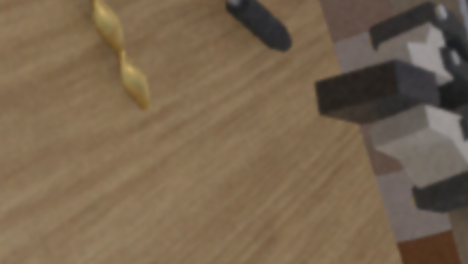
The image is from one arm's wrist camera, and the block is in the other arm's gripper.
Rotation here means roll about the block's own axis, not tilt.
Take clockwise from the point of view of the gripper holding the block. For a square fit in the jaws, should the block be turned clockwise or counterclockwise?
Clockwise
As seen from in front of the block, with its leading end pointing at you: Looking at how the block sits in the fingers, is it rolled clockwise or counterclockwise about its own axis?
Clockwise
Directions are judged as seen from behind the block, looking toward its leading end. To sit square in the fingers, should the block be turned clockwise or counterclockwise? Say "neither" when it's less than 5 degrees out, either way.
Clockwise
